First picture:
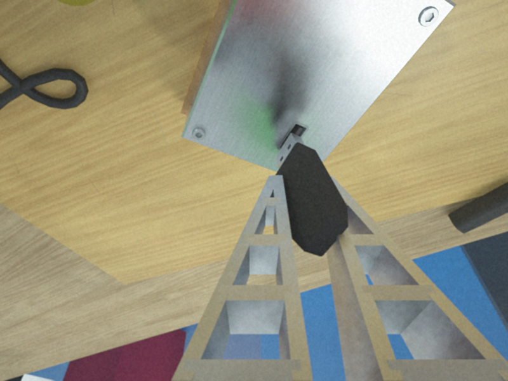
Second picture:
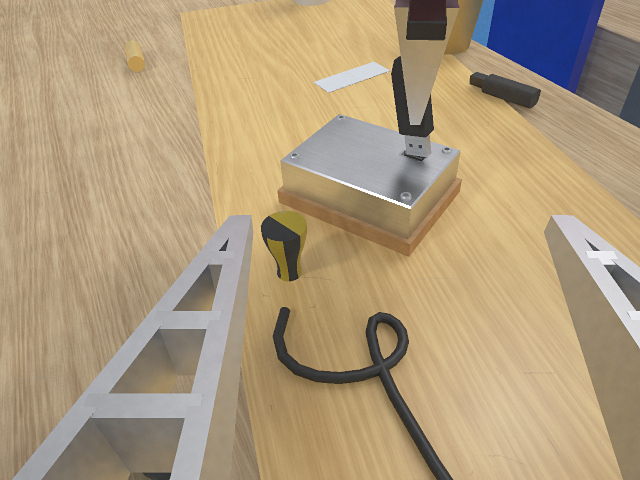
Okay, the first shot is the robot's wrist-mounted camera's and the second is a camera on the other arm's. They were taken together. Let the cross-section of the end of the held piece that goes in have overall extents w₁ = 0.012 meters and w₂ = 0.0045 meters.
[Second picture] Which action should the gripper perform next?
Tilt the held piece's back end 10.8° right and 5.2° towards the camera, pivoting on its tip. Turn it 2.5° counterclockwise, as seen from its back end. Move the held piece 2.8 mm left and 1.8 mm away from the camera. Then push it straight in.
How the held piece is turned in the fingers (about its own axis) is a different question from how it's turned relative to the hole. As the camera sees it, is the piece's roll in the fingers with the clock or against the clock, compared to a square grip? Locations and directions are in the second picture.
with the clock
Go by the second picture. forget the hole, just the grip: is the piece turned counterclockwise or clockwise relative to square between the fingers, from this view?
clockwise
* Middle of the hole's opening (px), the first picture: [292, 138]
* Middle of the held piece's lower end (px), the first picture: [287, 148]
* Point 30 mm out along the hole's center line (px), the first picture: [301, 196]
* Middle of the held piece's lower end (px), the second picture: [418, 154]
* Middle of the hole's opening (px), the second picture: [413, 155]
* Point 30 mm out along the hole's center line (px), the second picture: [418, 102]
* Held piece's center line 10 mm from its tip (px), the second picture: [416, 136]
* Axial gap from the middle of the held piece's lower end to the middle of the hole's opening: 2.5 mm
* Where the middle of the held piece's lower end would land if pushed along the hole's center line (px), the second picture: [418, 158]
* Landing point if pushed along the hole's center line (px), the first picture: [287, 144]
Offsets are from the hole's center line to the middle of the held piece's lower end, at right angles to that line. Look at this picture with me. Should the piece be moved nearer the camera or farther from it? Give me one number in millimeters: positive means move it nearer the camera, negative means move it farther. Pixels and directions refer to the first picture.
+2.3 mm
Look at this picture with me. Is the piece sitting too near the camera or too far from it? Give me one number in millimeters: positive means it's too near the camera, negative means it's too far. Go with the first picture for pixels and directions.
-2.3 mm
